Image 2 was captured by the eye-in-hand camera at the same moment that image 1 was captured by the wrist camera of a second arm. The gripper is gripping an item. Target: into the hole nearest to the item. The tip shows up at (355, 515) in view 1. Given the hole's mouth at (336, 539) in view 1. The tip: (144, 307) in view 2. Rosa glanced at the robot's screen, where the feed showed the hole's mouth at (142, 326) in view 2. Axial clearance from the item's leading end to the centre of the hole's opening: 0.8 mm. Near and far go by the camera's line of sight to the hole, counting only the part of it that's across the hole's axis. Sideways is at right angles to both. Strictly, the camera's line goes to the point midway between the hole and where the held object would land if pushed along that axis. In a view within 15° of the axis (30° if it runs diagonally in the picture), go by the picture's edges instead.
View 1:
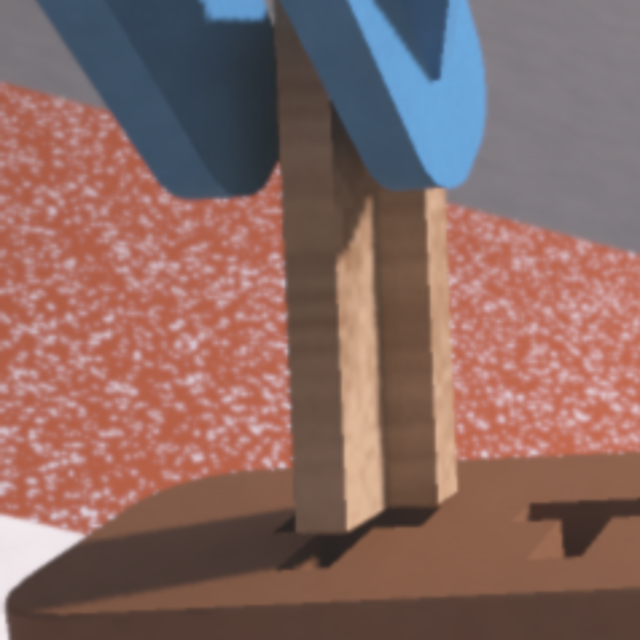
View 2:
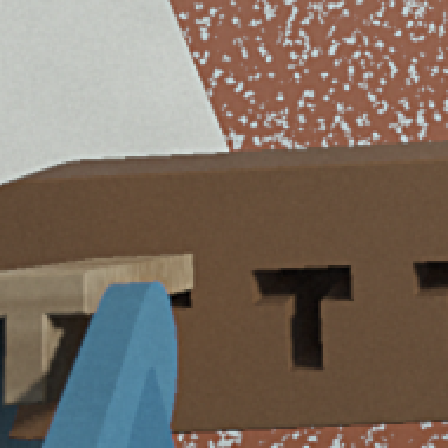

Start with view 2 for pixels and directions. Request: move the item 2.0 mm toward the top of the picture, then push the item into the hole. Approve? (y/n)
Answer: No. That move goes the wrong way. Swing the item's tail end 7° toward the bottom of the picture, pivoting on its tip. Shift the item 2.0 mm toward the bottom of the picture. Then push it straight in.
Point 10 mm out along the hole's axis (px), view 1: (319, 388)
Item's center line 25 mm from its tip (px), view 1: (339, 133)
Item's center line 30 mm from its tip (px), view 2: (44, 333)
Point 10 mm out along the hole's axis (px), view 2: (112, 349)
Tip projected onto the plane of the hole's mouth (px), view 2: (146, 305)
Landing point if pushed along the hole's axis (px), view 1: (356, 526)
